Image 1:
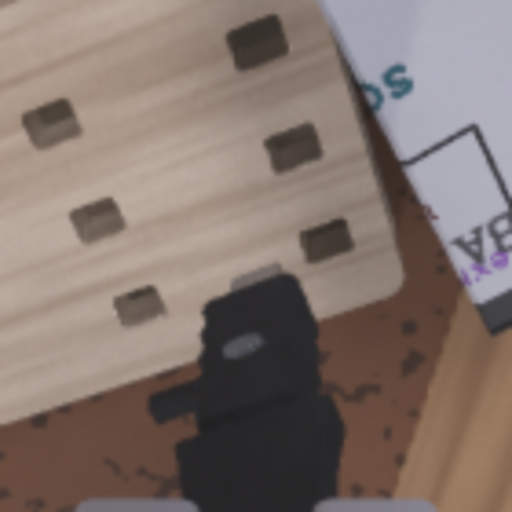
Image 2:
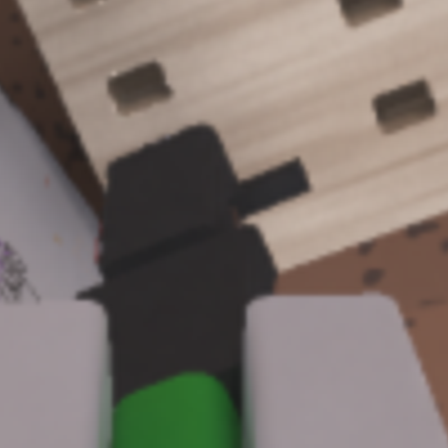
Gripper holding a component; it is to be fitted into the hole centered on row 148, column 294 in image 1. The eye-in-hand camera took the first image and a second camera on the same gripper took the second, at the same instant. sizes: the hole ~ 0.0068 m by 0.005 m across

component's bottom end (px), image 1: (261, 284)
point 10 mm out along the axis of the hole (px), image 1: (295, 181)
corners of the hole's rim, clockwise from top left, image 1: (262, 139), (313, 120), (325, 157), (275, 175)
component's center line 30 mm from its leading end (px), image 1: (259, 437)
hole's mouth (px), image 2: (139, 89)
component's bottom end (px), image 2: (174, 152)
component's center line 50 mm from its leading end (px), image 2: (176, 409)
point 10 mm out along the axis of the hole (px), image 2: (137, 119)
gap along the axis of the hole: 2.97 cm
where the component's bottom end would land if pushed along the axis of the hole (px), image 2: (174, 59)
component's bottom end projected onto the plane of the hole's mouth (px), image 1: (261, 174)
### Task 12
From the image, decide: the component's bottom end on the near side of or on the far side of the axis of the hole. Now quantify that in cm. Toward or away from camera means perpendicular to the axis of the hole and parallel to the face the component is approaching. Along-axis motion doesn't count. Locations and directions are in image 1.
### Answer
far side, 0.33 cm
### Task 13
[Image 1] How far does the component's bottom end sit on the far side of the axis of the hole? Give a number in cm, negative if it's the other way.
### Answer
0.33
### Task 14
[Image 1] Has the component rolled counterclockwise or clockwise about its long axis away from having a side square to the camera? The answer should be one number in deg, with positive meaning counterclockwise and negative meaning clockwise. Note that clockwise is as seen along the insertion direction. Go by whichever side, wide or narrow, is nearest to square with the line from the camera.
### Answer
23
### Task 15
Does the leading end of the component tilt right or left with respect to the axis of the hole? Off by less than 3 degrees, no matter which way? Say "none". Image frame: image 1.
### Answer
none
